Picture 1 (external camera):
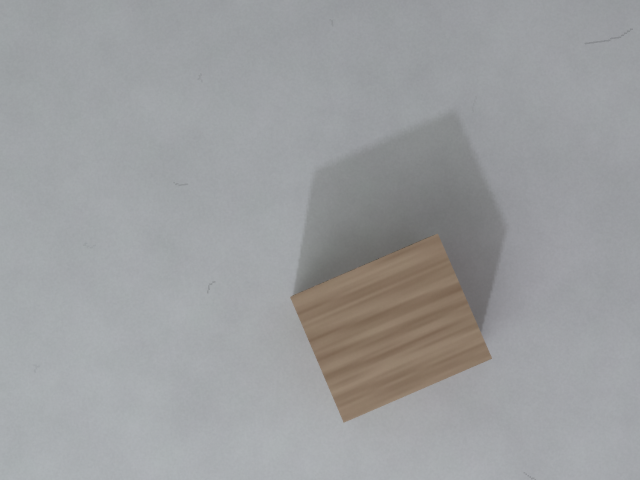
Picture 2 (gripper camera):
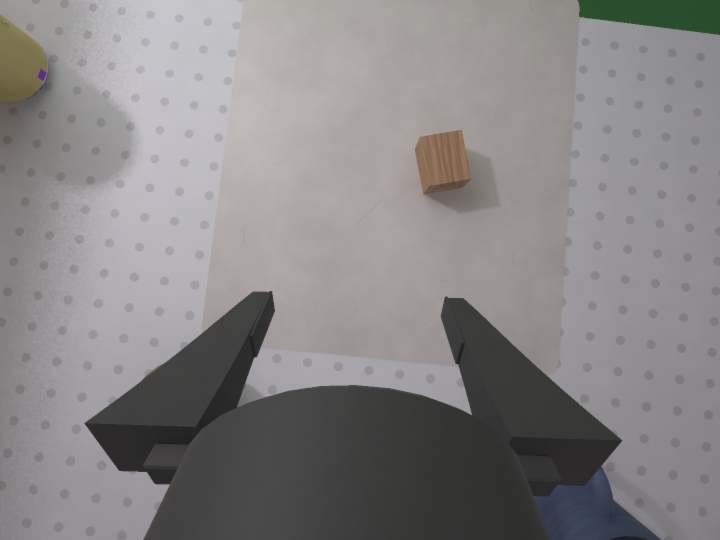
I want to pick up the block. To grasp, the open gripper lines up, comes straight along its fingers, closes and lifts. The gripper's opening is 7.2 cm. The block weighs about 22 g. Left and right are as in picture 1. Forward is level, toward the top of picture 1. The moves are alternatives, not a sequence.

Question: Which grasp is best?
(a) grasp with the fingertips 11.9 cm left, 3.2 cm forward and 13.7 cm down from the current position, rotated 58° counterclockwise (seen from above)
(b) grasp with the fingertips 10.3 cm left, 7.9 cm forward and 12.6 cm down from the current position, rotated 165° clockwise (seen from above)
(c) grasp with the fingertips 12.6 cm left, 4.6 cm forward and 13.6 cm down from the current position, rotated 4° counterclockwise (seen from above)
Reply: (c)

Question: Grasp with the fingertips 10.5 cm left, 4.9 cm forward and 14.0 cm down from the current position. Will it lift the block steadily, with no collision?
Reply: No.

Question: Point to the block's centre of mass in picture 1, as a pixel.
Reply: [387, 325]

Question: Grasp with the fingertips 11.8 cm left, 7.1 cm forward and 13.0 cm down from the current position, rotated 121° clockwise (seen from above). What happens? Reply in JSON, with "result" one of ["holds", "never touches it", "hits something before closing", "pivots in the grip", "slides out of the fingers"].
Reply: {"result": "slides out of the fingers"}

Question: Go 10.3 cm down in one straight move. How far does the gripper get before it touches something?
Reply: All the way

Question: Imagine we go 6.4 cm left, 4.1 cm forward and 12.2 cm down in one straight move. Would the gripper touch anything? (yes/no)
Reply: no

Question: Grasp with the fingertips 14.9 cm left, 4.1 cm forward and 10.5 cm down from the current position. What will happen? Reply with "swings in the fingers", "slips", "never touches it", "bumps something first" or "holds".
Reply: never touches it

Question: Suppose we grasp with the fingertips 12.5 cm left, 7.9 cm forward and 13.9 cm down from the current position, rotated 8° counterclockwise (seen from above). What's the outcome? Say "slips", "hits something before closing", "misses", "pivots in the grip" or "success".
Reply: hits something before closing

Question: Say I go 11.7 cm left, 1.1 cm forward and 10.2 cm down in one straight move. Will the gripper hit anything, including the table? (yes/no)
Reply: no

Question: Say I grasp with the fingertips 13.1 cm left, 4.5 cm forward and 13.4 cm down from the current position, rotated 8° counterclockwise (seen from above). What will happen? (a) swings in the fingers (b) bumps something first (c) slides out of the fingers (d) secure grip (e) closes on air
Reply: d

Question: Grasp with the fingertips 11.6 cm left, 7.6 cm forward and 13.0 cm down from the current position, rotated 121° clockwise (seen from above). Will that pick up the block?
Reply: No

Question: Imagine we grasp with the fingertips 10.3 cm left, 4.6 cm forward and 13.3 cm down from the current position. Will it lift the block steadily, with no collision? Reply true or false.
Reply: false

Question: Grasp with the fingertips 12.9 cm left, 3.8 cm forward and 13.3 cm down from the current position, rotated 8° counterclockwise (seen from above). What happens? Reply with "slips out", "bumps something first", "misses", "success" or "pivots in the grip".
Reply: success
